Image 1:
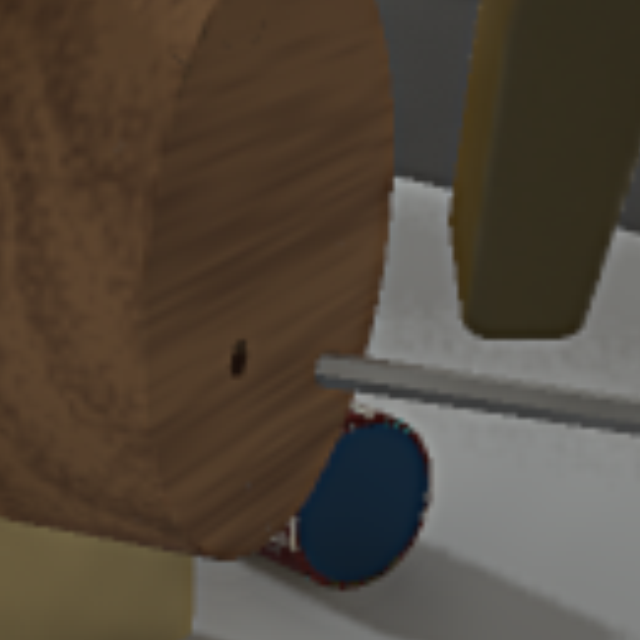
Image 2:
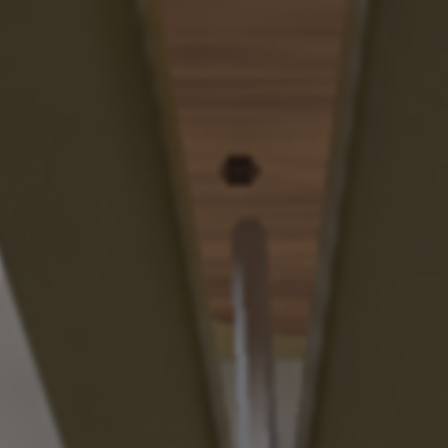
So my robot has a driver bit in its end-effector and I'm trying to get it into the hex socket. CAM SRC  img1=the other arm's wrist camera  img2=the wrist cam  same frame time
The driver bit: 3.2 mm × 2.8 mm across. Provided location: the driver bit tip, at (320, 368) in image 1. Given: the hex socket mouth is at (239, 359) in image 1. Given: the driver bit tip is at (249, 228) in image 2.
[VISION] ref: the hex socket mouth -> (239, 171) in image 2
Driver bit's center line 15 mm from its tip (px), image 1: (485, 393)
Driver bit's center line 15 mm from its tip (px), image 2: (254, 353)
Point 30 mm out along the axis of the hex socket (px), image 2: (242, 421)
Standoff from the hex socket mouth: 7.3 mm
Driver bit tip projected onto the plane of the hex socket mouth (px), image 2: (248, 170)
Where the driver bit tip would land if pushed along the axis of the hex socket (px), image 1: (242, 356)
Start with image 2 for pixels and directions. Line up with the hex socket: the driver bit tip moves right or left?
Left
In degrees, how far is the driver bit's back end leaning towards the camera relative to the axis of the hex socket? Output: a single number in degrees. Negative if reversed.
0
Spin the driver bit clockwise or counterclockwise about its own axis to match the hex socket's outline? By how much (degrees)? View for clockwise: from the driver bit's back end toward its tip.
Hard to tell from this view: probably between 17 degrees clockwise and 13 degrees counterclockwise. A closer look or another angle would help.
